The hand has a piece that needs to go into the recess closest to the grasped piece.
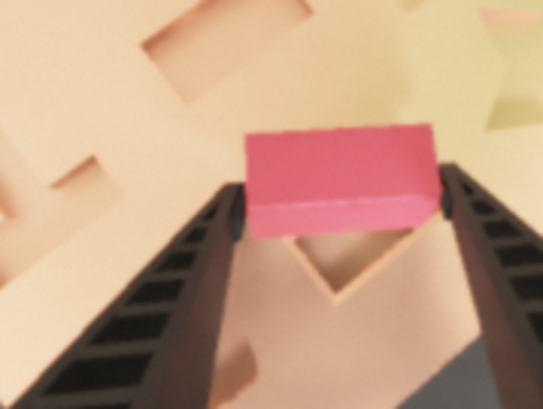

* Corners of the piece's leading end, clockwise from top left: (253, 173), (412, 163), (420, 224), (256, 237)
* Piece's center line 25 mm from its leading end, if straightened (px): (341, 192)
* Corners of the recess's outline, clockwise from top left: (292, 240), (417, 141), (460, 194), (335, 296)
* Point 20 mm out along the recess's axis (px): (385, 214)
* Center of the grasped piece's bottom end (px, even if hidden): (336, 199)
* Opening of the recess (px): (377, 217)

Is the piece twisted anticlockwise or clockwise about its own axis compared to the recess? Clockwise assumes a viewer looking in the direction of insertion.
Clockwise

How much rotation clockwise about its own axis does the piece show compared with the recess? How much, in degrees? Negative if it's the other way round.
34.1

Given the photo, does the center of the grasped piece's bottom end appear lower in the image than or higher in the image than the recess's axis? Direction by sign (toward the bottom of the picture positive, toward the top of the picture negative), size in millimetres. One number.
-4.2

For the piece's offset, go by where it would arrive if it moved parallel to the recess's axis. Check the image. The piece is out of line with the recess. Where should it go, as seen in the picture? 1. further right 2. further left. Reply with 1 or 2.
1

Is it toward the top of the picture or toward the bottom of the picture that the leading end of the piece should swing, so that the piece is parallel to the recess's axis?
Up

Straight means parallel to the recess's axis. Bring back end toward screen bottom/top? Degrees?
Toward screen bottom, 13.2°
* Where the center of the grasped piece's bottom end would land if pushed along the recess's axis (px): (335, 201)
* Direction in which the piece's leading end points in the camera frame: [-0.12, 0.37, 0.92]
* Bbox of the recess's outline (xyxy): [292, 141, 460, 296]
